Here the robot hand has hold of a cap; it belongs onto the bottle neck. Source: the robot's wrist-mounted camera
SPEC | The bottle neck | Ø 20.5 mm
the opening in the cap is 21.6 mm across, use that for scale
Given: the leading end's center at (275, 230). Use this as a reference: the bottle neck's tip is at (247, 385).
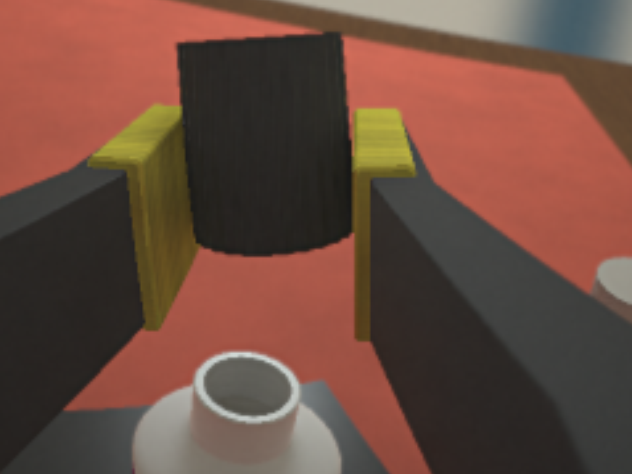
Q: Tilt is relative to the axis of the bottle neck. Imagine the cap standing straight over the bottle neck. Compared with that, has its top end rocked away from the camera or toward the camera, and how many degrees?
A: Away from the camera, 14 degrees.
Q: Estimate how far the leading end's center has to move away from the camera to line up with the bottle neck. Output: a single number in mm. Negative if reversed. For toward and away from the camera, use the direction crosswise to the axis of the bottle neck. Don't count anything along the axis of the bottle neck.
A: 0.5
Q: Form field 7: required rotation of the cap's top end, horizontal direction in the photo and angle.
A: Right, 14°
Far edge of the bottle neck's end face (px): (252, 353)
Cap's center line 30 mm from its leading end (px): (259, 47)
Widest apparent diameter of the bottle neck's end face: 104 px
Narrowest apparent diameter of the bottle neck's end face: 68 px
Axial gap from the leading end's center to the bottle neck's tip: 37.4 mm
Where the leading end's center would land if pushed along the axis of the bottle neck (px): (250, 387)
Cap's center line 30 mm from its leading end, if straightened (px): (304, 57)
